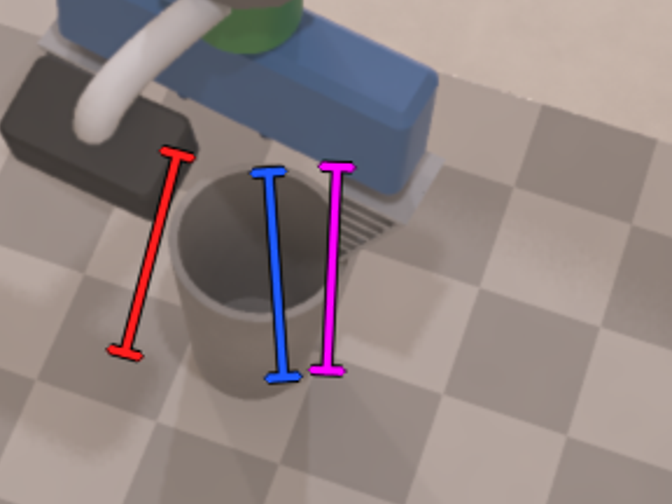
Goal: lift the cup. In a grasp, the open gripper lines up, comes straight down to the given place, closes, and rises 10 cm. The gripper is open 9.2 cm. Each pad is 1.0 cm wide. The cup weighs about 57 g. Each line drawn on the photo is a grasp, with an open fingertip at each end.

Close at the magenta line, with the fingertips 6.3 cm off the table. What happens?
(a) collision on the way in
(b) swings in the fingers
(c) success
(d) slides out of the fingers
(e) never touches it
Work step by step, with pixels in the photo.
Open fingertips: [326, 370] and [336, 166]
Way in: clear.
The fingers overlap it by 2.8 cm from their tips.
They meet a corner or a slope.
That's too steep for friction to hold.
Answer: d
